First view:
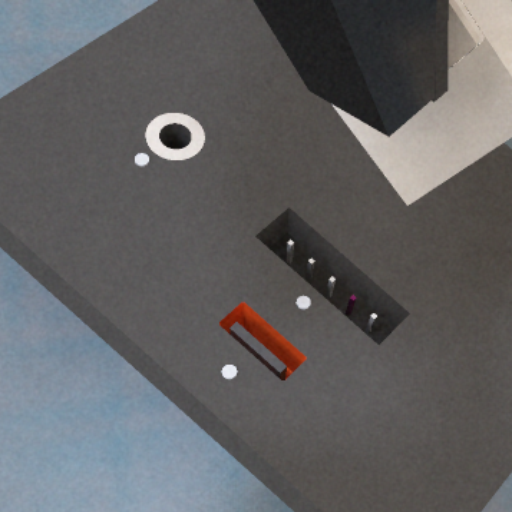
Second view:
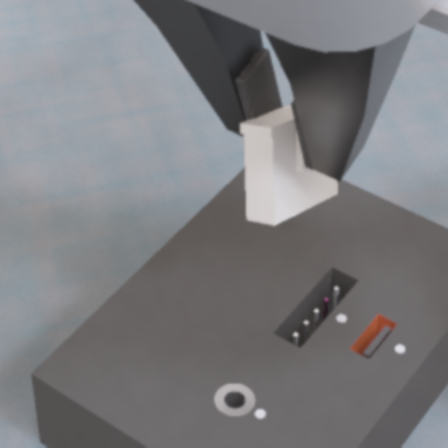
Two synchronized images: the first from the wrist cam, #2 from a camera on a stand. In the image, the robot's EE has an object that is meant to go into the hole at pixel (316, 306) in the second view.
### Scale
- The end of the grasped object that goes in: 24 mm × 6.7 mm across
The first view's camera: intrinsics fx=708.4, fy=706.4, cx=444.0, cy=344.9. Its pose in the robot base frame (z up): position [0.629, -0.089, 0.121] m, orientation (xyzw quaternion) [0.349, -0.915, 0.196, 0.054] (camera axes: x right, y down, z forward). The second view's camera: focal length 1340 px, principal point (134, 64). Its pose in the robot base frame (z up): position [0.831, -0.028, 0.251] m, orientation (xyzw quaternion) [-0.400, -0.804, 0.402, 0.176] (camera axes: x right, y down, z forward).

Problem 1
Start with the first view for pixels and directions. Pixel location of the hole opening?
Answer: (333, 275)
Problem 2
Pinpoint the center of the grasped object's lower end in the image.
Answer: (355, 104)
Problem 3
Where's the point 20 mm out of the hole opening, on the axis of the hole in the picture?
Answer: (348, 208)
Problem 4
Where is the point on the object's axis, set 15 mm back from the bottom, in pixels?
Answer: (442, 25)
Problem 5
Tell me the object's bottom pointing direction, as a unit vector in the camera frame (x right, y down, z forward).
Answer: [-0.64, 0.26, 0.72]
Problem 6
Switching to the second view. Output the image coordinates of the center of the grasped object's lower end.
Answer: (293, 207)
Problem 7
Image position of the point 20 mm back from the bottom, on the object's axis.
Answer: (291, 113)
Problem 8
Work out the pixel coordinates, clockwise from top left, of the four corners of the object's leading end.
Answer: (246, 220), (310, 190), (337, 195), (274, 226)
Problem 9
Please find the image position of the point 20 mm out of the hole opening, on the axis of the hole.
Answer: (321, 242)
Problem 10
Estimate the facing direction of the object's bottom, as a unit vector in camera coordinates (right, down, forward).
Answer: [0.05, 0.98, 0.20]
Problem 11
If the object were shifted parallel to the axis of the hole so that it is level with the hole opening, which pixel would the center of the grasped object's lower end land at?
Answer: (288, 310)
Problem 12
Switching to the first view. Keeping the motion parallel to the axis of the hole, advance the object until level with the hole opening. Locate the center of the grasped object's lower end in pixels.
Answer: (330, 236)
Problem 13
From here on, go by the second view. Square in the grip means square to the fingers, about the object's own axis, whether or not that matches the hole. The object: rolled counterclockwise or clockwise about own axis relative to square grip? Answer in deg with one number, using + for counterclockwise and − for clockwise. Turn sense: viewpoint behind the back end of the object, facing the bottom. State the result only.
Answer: -3
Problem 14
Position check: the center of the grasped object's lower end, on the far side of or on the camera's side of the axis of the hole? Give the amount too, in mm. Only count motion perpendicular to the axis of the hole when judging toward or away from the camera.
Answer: Camera's side, 2 mm
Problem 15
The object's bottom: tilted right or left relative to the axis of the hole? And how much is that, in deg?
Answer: Right, 4°
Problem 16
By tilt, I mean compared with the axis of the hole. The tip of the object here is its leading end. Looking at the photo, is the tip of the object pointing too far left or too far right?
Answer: It's pointing too far right.
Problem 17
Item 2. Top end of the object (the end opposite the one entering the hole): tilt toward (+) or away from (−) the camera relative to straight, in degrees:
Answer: -26°
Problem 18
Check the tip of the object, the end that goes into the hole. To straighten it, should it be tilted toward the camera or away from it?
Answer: Away from it
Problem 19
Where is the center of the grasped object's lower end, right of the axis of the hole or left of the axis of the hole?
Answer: Left
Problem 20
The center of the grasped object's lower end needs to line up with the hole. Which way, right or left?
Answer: Right
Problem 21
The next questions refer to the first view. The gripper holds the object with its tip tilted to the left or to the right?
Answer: The tip is tilted to the left.
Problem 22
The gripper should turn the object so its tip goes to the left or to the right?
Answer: So the tip goes to the right.
